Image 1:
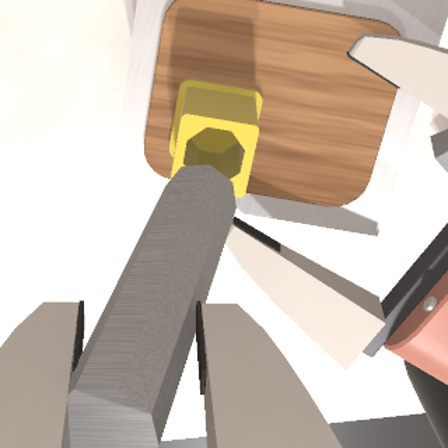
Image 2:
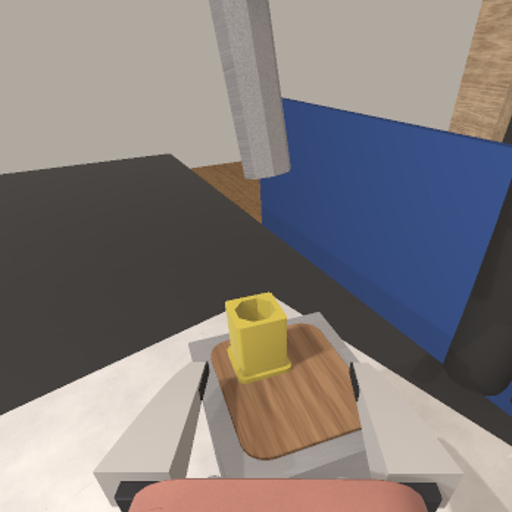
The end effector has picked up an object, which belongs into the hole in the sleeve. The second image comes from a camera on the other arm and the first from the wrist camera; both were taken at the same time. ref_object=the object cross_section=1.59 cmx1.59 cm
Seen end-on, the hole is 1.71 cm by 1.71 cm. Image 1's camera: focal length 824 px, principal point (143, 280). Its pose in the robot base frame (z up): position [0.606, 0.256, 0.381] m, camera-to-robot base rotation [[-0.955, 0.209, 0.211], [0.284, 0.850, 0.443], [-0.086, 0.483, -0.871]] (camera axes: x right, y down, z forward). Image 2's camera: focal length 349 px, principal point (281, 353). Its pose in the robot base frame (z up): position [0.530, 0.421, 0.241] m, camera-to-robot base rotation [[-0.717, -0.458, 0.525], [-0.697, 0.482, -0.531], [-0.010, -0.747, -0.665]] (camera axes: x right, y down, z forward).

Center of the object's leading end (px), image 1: (200, 197)
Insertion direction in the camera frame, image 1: [0.09, -0.48, 0.87]

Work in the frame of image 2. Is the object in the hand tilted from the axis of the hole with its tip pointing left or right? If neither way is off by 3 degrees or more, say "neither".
Right

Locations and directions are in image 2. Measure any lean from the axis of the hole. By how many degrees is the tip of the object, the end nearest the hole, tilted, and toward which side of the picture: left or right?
8° to the right
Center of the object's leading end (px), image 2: (268, 173)
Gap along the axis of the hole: 53.6 mm
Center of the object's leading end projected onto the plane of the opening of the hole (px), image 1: (205, 123)
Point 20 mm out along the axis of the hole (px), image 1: (212, 182)
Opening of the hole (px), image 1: (213, 156)
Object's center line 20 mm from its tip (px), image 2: (256, 105)
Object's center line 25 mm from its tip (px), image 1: (177, 253)
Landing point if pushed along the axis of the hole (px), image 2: (272, 300)

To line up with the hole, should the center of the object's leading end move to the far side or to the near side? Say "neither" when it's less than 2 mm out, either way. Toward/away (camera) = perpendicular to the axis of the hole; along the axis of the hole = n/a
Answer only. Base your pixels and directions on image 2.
Near side

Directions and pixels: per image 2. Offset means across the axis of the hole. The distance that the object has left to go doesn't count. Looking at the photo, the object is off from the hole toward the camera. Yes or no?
No
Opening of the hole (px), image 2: (255, 309)

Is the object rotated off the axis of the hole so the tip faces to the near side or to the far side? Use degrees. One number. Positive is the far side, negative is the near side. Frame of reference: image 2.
-6
